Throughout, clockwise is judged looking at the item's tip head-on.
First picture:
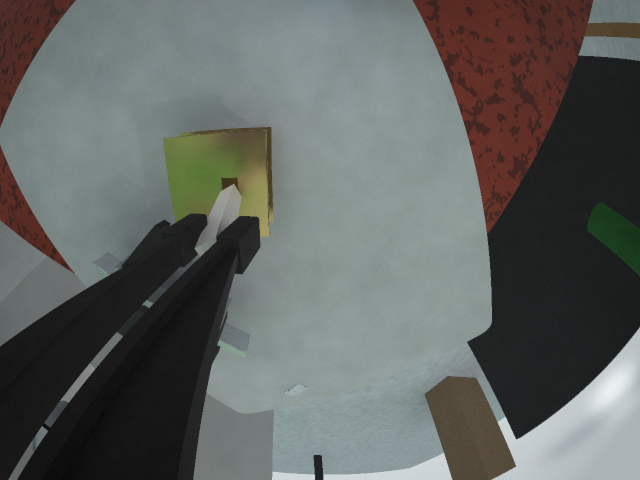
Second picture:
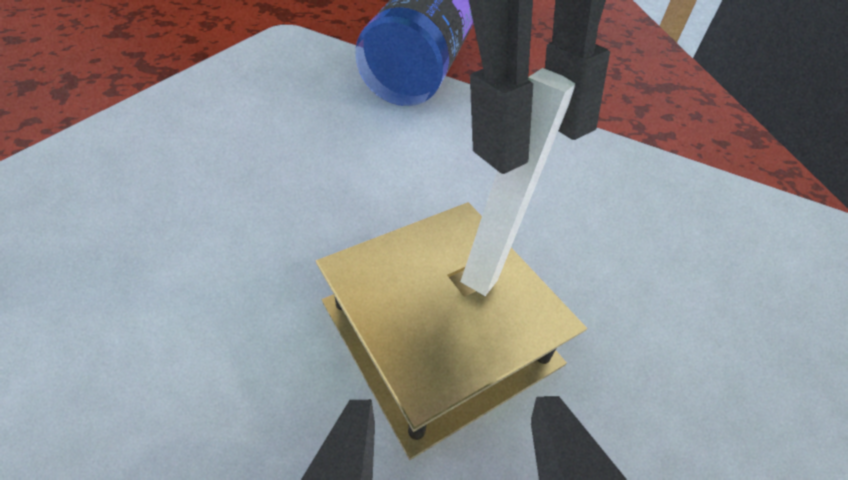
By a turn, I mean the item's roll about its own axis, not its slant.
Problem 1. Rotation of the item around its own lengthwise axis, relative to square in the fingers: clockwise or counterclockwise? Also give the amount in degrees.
26° clockwise
